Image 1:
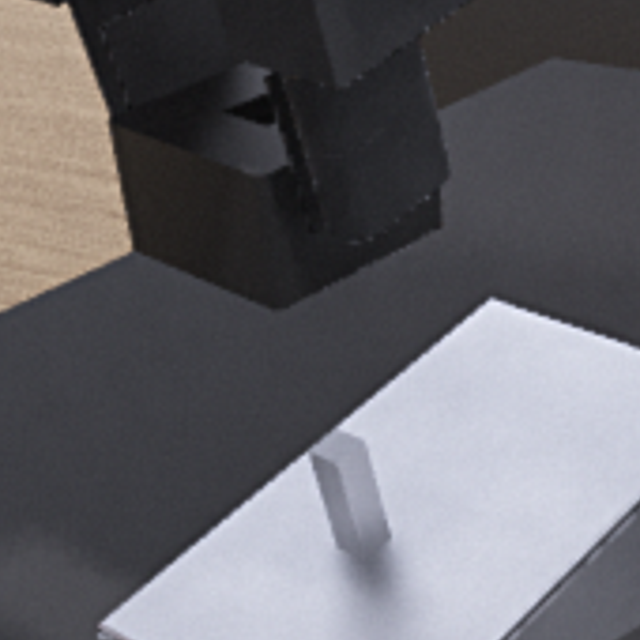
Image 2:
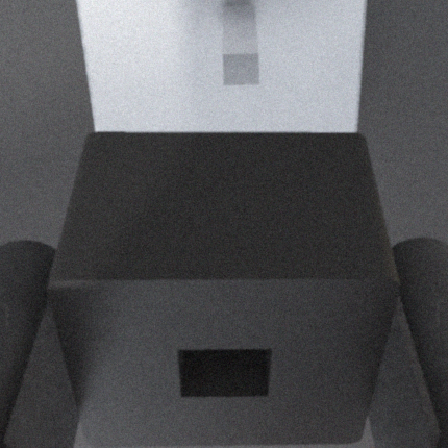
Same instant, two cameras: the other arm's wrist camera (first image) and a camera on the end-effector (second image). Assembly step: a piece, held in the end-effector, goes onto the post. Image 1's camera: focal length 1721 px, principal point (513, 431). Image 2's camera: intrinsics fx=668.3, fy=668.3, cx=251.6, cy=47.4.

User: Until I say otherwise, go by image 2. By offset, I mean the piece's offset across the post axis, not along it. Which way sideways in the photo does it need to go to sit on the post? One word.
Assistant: right

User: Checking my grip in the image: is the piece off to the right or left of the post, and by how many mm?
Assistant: Left, 2.9 mm

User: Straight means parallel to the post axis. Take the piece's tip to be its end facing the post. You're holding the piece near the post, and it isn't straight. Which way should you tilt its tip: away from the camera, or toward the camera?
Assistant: away

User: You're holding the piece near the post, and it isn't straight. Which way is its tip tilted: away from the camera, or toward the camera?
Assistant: toward

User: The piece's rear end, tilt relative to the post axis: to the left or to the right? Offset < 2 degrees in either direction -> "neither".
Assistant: neither

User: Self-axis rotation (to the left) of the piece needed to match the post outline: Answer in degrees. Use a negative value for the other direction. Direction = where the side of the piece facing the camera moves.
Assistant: 2
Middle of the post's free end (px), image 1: (336, 445)
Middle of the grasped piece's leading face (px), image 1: (288, 237)
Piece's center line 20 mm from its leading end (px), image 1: (271, 116)
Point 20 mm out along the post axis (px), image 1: (309, 352)
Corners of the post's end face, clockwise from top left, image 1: (307, 451), (335, 427), (365, 440), (337, 464)
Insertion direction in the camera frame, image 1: [0.16, 0.77, 0.62]
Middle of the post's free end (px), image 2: (241, 69)
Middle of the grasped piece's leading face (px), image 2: (226, 223)
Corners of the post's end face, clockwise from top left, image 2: (222, 54), (259, 53), (259, 84), (223, 85)
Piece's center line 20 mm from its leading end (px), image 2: (224, 362)
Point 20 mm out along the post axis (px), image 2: (243, 127)
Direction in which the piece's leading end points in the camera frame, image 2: [-0.02, -0.59, 0.81]
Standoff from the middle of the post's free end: 43.4 mm
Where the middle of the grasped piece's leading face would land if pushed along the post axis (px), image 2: (226, 70)
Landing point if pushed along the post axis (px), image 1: (348, 450)

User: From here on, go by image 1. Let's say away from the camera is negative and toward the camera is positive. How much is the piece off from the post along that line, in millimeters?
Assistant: +2.3 mm

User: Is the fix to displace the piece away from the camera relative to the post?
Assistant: Yes
